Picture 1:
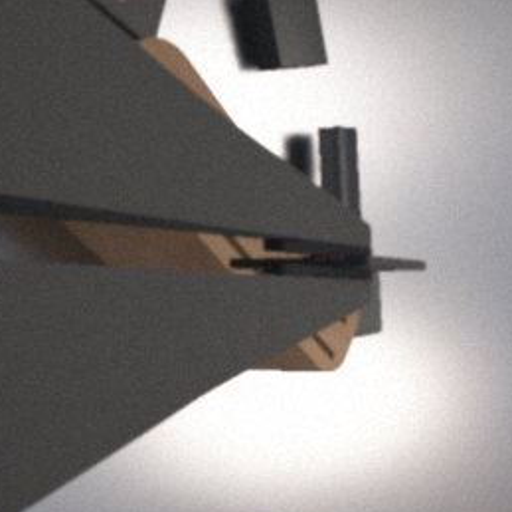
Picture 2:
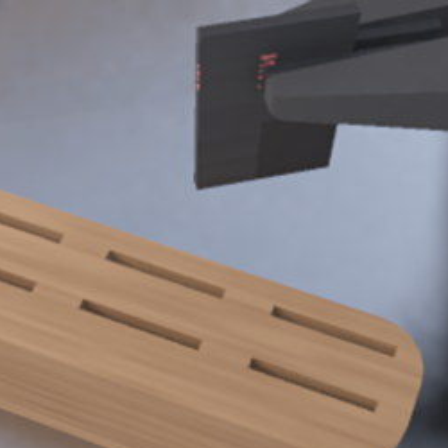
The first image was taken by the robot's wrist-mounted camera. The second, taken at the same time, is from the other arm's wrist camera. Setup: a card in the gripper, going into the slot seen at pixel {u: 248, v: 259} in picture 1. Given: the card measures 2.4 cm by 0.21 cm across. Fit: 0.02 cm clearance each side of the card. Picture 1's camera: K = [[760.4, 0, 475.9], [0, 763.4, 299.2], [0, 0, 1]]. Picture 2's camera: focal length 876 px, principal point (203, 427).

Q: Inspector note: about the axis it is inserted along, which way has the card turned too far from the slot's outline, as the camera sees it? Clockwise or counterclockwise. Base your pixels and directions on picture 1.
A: counterclockwise
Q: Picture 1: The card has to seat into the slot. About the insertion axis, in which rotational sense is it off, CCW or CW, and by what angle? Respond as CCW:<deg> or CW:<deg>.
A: CCW:35.2
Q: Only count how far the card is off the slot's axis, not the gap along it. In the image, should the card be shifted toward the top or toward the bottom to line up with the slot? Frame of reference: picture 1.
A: Toward the top
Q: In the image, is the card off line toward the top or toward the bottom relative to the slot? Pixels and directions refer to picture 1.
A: Toward the bottom
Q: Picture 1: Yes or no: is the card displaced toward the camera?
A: Yes
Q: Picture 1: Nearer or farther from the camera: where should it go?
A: farther
